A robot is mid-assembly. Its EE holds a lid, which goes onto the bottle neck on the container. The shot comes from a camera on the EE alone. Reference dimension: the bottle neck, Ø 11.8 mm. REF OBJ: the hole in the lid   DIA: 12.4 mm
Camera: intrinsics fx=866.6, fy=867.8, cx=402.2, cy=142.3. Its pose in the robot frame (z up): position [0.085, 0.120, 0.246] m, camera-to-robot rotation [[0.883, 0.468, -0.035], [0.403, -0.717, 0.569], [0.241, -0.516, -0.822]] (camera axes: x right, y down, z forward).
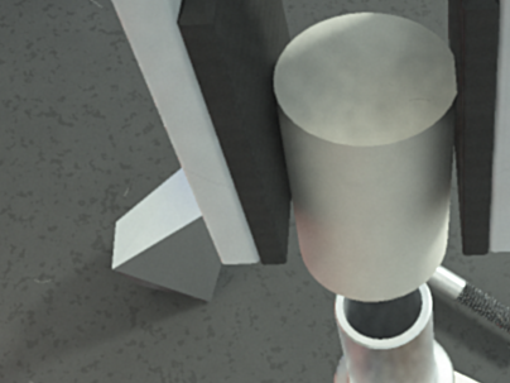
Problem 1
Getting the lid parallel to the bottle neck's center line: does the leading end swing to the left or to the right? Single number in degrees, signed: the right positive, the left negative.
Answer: +3
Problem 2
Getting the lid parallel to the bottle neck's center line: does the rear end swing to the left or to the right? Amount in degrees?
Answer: Left, 3°
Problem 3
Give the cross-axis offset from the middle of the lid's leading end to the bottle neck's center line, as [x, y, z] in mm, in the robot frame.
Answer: [0.0, 0.0, 0.0]
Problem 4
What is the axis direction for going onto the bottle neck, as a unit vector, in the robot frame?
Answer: [0.32, 0.00, -0.95]
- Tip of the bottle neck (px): [382, 303]
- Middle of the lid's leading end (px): [373, 237]
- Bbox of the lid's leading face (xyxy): [300, 179, 446, 302]
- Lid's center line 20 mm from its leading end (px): [368, 113]
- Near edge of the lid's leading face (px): [382, 302]
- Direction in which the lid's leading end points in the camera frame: [0.00, 0.64, 0.77]
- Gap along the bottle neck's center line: 14.1 mm
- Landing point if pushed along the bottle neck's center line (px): [382, 303]
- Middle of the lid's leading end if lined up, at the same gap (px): [373, 237]
